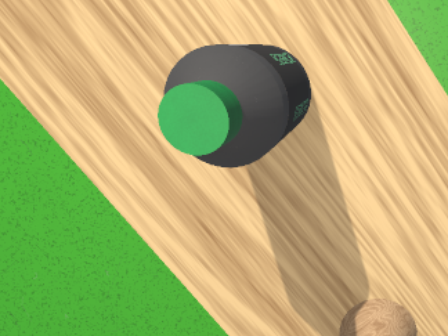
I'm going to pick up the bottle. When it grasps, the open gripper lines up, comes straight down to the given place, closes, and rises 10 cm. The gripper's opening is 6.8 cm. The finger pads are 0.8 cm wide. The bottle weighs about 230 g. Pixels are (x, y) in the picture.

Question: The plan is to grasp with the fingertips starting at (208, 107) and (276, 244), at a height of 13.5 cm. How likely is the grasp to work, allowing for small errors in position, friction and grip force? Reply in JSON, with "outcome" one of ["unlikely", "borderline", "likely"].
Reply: {"outcome": "unlikely"}
